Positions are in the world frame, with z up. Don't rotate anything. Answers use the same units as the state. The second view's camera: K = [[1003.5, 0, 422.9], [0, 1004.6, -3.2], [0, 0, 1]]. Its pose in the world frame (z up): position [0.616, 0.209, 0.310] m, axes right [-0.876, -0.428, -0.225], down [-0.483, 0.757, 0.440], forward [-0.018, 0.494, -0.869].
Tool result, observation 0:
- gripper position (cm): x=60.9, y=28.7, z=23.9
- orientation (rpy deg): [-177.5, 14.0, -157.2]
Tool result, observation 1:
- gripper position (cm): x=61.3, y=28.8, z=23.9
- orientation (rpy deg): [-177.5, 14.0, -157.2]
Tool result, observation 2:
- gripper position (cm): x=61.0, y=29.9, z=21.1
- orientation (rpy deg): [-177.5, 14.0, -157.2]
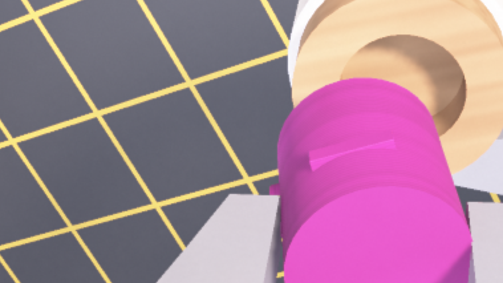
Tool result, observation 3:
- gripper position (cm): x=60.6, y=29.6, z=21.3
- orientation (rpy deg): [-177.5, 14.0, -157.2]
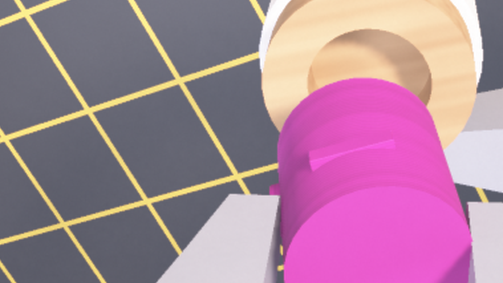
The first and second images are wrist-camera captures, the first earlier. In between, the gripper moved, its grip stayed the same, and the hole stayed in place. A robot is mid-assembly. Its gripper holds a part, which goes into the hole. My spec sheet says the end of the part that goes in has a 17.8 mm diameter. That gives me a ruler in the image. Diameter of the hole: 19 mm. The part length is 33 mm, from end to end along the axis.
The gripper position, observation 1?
x=61.3, y=28.8, z=23.9
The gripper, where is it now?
x=60.6, y=29.6, z=21.3
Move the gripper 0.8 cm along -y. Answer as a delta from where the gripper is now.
x=0.0, y=-0.8, z=0.0
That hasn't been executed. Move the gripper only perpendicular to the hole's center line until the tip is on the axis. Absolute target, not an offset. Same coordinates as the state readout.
x=60.5, y=29.3, z=21.2
